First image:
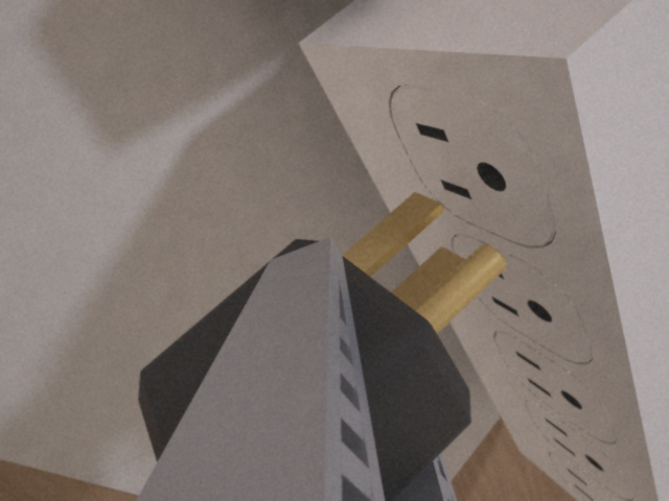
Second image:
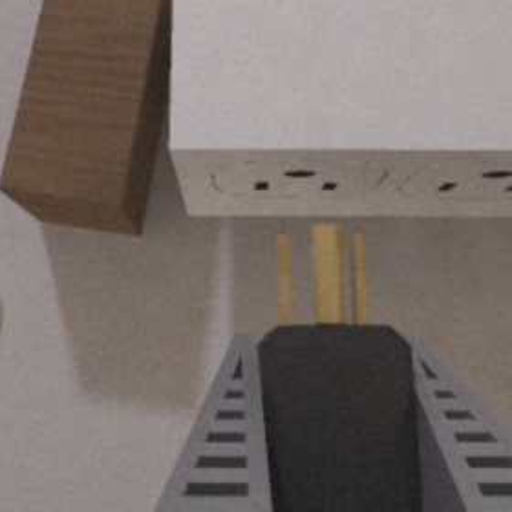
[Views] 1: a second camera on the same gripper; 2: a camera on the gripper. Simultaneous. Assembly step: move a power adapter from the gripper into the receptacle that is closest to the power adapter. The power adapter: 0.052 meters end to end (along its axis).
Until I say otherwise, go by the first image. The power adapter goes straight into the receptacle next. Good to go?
Not yet. Move the power adapter 8.5 mm up in the image and 4.6 mm away from the camera. Then guide it straight in.
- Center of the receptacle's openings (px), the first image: [464, 168]
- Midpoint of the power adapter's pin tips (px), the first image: [466, 240]
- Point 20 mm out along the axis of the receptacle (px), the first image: [376, 246]
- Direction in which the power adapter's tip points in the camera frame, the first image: [0.74, -0.65, 0.16]
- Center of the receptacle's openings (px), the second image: [297, 180]
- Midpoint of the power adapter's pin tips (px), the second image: [321, 229]
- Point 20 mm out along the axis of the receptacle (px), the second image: [300, 293]
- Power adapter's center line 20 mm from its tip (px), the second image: [326, 354]
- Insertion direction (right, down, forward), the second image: [0.01, -0.95, 0.32]
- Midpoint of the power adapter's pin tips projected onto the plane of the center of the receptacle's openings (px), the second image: [320, 170]
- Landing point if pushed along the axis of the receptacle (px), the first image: [512, 197]
